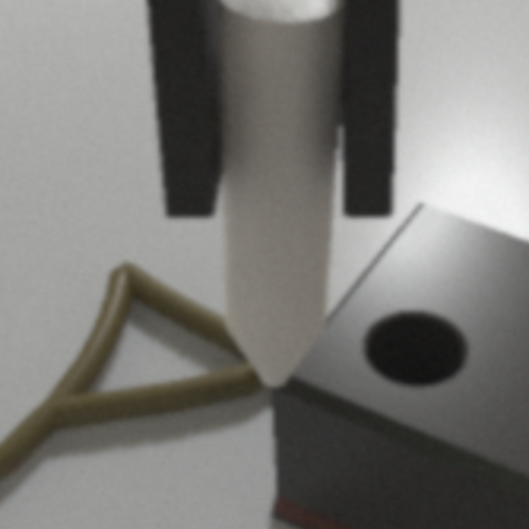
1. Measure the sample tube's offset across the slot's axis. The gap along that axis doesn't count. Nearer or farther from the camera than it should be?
nearer
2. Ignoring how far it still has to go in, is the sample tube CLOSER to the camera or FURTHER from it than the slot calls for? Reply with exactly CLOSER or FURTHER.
CLOSER
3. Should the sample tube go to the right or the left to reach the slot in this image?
The right
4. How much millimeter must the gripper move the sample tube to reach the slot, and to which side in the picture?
20.4 mm to the right
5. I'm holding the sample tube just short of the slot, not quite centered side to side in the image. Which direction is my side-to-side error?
Leftward.
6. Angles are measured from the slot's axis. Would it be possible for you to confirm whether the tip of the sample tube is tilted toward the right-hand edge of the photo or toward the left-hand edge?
It is tilted toward the left-hand edge.
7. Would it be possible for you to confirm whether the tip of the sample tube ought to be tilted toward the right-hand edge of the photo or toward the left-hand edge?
It ought to be tilted toward the right-hand edge.
